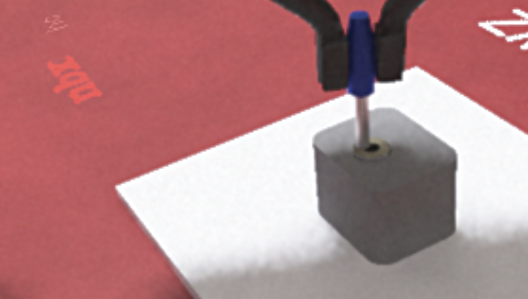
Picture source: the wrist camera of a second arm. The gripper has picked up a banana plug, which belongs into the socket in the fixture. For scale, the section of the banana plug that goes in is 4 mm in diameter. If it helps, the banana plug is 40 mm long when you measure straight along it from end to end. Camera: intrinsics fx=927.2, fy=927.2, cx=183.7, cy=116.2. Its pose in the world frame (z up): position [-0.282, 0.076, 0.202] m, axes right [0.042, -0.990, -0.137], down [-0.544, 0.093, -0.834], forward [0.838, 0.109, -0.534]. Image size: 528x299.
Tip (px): [362, 146]
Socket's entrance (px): [371, 147]
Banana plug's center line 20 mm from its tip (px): [361, 83]
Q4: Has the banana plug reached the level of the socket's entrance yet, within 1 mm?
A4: Yes
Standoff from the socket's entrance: 0.2 mm
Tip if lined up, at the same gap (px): [371, 147]
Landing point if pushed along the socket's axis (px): [362, 147]
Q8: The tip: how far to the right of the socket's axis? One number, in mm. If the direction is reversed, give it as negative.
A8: -2.2
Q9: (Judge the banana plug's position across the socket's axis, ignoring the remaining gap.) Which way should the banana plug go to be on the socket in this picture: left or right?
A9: right
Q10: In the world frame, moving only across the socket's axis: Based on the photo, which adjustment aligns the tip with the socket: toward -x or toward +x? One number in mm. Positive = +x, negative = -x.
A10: -0.6
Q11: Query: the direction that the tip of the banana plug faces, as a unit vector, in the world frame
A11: [0.00, 0.01, -1.00]
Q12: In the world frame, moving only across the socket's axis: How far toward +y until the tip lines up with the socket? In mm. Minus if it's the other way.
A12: -2.2
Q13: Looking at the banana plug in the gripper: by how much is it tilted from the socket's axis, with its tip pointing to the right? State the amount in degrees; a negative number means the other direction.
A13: -0.7
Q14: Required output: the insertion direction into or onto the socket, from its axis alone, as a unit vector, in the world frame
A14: [0.00, 0.00, -1.00]
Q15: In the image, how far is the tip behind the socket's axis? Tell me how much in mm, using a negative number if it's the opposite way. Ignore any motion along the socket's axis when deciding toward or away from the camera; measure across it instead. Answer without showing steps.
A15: +0.4
